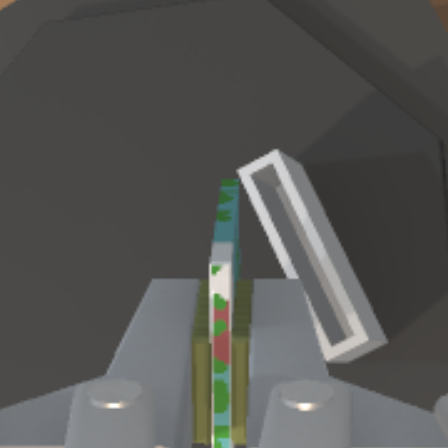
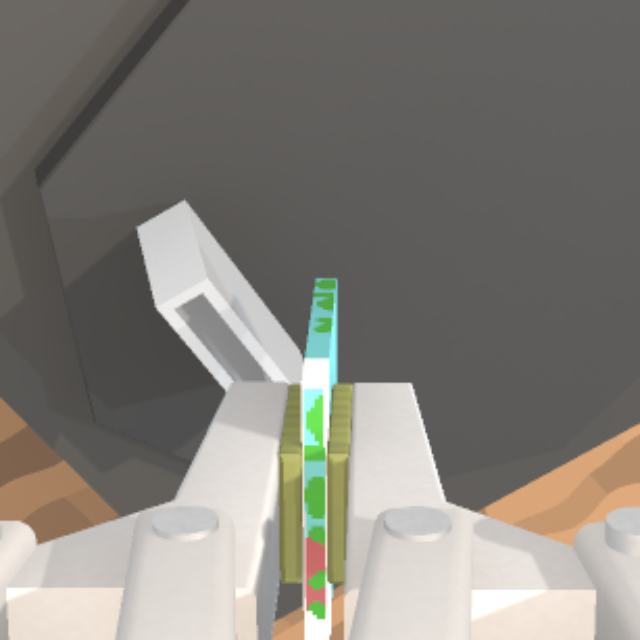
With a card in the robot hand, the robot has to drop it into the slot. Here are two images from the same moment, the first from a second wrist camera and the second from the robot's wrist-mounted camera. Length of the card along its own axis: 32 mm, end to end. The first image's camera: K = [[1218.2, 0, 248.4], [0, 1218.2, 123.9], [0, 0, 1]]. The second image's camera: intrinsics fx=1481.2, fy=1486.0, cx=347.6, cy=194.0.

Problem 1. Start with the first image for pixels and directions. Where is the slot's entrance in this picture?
(301, 252)
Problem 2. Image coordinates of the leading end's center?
(231, 269)
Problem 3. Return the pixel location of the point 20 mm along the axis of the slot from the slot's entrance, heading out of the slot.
(259, 237)
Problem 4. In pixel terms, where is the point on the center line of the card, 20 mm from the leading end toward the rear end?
(225, 330)
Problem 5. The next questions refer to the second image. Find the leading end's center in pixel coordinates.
(327, 388)
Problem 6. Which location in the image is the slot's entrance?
(246, 372)
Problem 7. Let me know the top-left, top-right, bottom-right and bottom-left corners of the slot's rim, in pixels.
(174, 309), (202, 292), (311, 429), (285, 443)
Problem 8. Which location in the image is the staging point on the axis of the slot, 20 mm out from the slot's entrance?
(287, 509)
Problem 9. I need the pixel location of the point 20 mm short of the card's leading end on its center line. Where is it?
(320, 465)
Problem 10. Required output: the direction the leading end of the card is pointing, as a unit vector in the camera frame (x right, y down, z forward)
[0.02, -0.22, 0.97]
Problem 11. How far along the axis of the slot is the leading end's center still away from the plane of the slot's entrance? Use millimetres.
7.4 mm
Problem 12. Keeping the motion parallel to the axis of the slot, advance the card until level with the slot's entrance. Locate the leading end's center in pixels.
(310, 342)
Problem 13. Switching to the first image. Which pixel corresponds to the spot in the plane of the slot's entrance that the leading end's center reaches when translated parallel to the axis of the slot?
(248, 273)
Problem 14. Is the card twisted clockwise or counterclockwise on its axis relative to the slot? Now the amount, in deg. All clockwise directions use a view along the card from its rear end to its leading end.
29° clockwise
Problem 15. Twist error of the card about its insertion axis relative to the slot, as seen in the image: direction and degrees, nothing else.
clockwise 29°
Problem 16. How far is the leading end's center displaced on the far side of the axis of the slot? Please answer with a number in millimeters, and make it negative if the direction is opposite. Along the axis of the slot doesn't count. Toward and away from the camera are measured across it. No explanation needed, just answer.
6.1
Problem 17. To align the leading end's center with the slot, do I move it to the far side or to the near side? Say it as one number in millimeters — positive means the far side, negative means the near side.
-6.1
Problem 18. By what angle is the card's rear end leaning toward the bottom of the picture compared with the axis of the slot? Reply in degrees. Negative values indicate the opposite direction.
18
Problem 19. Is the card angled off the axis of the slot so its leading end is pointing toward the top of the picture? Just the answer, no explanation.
Yes
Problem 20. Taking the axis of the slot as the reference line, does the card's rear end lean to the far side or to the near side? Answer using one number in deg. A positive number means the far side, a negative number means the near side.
-22
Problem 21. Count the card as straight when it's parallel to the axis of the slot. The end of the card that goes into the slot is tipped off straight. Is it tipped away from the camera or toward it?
away
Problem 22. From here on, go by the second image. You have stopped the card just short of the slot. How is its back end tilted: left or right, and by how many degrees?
Left, 9°
